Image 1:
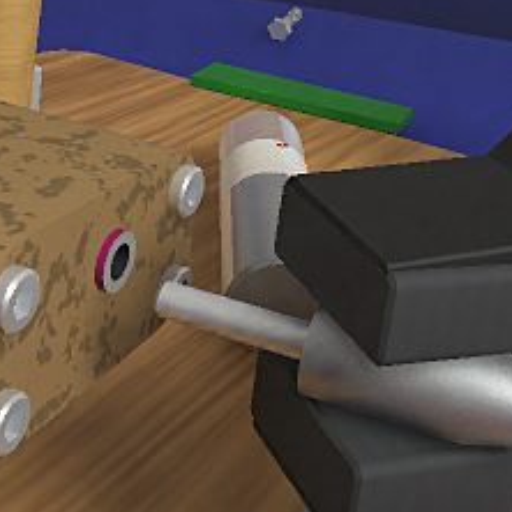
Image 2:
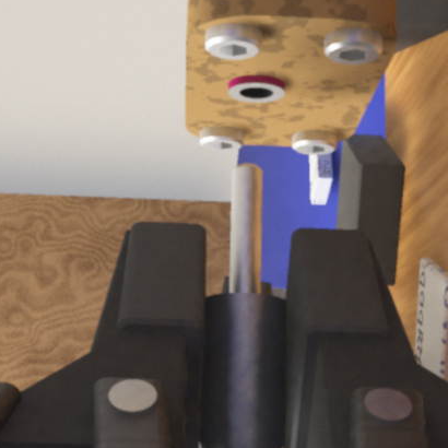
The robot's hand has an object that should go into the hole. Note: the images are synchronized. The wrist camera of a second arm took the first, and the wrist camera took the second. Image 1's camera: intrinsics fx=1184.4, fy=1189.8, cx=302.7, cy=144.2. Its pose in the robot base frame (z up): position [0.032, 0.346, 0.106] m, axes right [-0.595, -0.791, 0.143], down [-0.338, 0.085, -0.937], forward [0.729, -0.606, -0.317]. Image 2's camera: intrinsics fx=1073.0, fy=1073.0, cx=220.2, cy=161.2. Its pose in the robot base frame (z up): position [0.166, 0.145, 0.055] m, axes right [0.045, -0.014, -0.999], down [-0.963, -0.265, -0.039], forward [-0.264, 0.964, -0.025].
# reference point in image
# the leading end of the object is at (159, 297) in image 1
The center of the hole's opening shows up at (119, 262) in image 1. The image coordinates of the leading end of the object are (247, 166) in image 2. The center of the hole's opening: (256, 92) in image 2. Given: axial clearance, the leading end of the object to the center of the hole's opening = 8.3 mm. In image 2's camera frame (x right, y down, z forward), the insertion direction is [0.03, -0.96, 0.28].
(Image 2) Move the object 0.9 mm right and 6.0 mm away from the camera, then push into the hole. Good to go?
No. That move goes the wrong way. Tilt the object's back end 2° away from the camera, pivoting on its tip. Move the object 0.9 mm right and 6.0 mm toward the camera. Then push it straight in.
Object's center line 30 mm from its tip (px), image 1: (427, 377)
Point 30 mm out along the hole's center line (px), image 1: (365, 339)
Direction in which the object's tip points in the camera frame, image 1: [-0.93, -0.23, 0.27]
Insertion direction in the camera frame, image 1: [-0.92, -0.24, 0.30]
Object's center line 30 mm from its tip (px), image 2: (242, 396)
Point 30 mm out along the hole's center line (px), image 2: (251, 324)
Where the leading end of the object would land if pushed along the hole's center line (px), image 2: (249, 107)
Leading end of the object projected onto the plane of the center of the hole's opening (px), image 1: (92, 275)
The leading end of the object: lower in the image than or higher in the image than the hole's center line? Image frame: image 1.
Lower
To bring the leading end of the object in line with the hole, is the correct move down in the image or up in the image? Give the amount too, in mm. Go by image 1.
Up, 2.3 mm
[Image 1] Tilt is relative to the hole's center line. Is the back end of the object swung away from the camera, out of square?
Yes
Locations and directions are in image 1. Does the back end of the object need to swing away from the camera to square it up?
No
